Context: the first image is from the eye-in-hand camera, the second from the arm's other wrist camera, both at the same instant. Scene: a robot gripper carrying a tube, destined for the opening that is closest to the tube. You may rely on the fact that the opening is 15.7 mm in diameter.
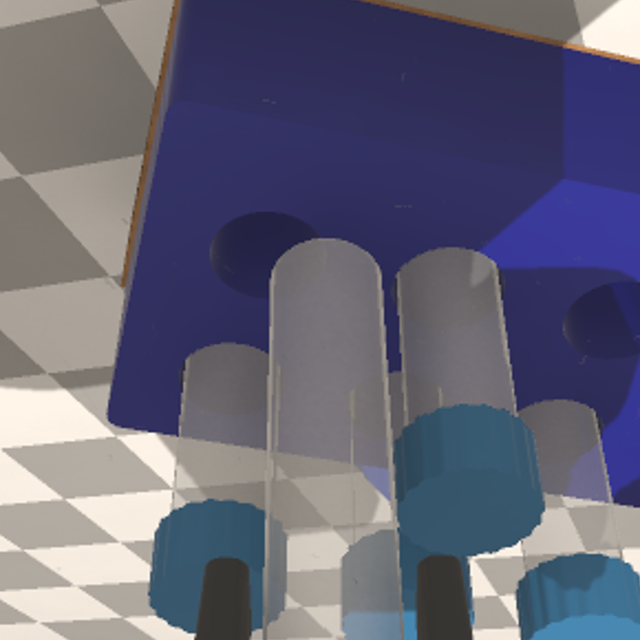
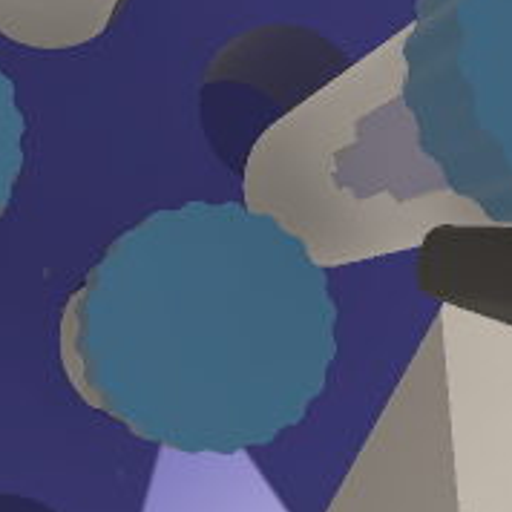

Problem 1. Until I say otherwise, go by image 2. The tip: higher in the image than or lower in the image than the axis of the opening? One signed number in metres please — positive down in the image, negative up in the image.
0.0086
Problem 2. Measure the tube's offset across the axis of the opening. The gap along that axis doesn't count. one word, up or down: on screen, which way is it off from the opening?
down
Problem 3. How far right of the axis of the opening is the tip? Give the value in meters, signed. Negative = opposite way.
0.0016
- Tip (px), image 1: x=326, y=275
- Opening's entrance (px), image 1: x=268, y=256
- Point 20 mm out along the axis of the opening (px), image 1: x=263, y=365
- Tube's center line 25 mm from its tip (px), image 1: x=329, y=425
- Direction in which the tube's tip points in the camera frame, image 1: [-0.03, -0.73, 0.69]
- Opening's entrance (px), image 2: x=282, y=106
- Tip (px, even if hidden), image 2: x=320, y=187
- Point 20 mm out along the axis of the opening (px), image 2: x=331, y=66
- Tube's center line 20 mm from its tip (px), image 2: x=378, y=160
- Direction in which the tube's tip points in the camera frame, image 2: [-0.06, 0.10, 0.99]
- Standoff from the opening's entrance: 0.0080 m
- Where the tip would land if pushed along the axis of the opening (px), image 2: x=300, y=197
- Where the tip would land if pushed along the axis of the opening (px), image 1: x=326, y=233
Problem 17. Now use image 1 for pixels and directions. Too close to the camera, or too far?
Too close.
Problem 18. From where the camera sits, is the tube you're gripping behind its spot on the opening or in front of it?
In front
